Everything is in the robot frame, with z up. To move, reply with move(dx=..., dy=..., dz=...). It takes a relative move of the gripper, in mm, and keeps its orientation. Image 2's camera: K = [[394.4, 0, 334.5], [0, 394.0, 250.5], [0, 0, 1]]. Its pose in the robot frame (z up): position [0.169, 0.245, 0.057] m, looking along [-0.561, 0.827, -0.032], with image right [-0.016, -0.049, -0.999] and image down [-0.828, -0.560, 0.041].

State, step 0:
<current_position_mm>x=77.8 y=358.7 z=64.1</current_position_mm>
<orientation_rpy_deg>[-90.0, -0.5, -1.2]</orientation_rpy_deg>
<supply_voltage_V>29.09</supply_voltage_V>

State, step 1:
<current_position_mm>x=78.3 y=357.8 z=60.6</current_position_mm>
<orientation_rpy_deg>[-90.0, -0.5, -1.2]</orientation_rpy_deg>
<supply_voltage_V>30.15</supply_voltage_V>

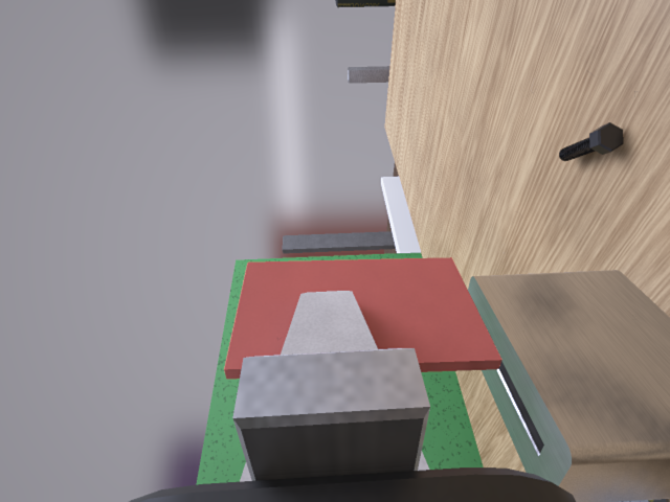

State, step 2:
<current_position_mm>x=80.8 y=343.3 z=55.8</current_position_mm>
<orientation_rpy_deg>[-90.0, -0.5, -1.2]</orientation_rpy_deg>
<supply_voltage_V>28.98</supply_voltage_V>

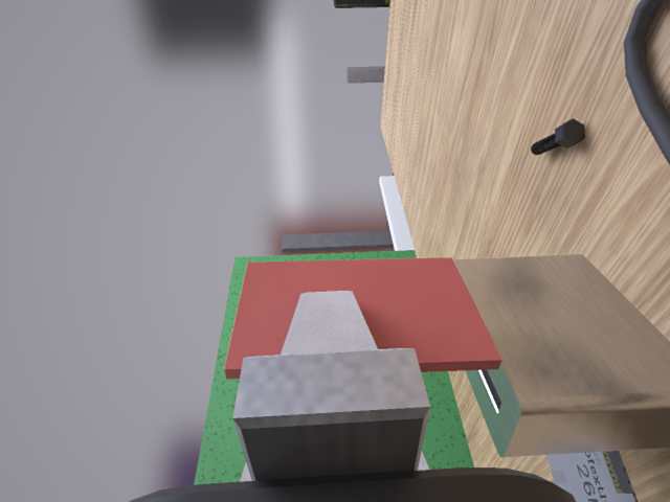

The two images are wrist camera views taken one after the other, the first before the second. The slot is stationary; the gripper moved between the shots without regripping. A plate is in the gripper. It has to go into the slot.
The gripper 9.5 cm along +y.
move(dx=0.0, dy=95.0, dz=0.0)
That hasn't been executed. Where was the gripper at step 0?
x=77.8 y=358.7 z=64.1
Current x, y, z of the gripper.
x=80.8 y=343.3 z=55.8
